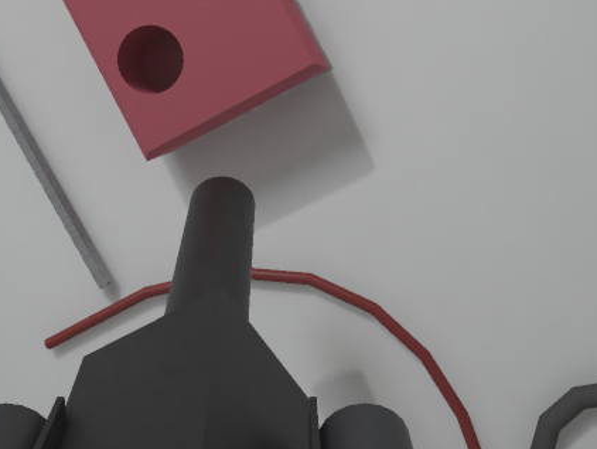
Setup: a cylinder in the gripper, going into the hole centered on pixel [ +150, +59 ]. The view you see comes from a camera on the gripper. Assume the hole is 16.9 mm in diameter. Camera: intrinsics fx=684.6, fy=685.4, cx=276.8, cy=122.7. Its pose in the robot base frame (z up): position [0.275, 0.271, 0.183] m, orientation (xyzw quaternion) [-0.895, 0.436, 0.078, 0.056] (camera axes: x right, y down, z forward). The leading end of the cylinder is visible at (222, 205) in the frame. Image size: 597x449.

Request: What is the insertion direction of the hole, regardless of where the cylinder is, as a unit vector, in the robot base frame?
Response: [0.05, 0.10, -0.99]
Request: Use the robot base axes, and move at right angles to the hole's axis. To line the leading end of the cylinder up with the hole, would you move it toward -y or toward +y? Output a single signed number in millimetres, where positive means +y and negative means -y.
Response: 36.8
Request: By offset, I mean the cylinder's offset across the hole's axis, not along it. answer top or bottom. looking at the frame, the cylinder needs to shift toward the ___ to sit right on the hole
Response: top
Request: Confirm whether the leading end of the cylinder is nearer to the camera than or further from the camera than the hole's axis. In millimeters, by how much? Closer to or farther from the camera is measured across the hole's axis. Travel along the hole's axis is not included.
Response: Nearer, 13.0 mm
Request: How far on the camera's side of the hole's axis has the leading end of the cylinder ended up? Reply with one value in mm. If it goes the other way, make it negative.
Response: 13.0
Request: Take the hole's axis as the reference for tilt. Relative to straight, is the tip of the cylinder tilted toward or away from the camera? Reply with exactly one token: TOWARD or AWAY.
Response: AWAY
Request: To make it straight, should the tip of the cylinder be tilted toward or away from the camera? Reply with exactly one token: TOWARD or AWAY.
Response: TOWARD
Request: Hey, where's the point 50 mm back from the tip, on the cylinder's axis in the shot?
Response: (198, 374)
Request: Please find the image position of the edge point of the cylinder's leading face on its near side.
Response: (253, 196)
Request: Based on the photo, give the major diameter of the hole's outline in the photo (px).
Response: 69 px
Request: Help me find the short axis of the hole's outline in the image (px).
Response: 66 px
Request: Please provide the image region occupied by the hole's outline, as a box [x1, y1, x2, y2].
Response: [117, 25, 183, 93]
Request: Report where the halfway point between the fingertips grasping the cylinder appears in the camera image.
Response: (189, 445)
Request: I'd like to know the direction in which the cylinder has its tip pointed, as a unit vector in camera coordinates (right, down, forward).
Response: [0.00, -0.40, 0.92]
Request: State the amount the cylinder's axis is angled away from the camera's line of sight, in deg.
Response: 31 deg
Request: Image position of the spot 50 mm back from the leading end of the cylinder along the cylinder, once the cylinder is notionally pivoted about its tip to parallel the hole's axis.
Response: (148, 268)
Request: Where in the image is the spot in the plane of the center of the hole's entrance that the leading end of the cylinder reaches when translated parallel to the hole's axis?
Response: (239, 191)
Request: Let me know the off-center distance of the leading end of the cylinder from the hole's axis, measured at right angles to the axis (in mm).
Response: 39.0 mm
